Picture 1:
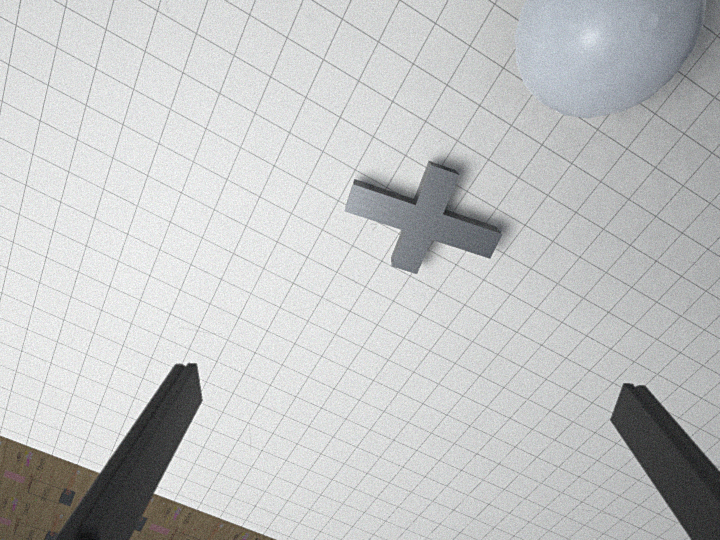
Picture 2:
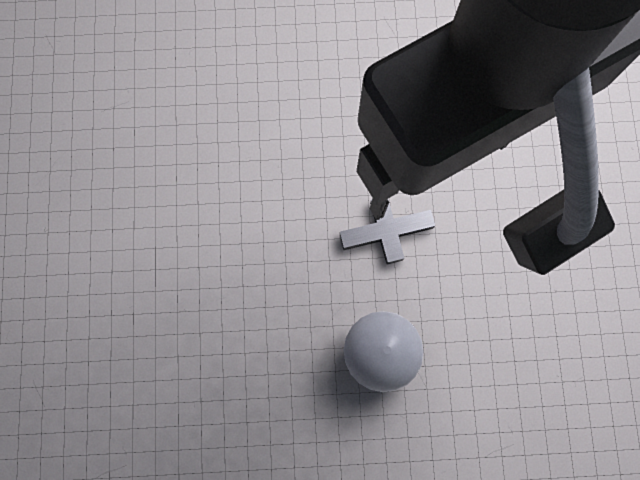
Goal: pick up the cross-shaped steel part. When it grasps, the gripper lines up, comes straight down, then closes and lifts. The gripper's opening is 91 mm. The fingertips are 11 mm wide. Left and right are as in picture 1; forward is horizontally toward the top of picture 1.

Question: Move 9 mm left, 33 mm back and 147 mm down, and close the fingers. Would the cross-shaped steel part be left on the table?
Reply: Yes.

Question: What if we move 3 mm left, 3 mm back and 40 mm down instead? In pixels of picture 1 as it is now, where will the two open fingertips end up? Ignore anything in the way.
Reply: [240, 305] and [536, 318]

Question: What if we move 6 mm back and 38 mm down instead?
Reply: [249, 317] and [546, 330]
